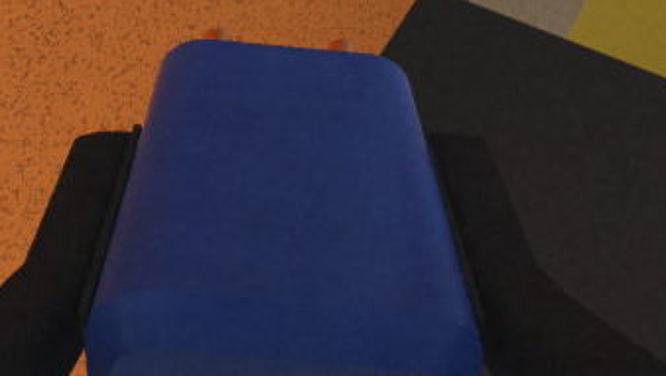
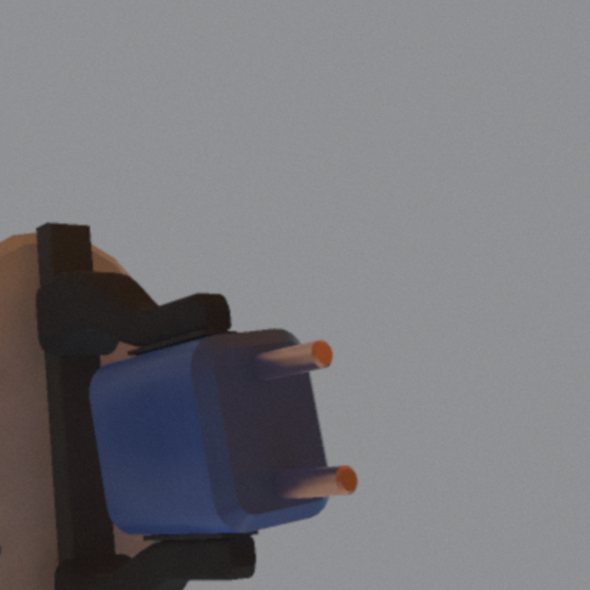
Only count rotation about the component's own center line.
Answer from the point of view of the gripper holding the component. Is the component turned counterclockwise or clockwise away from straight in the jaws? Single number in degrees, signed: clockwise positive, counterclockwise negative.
6

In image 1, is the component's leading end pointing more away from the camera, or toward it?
Away
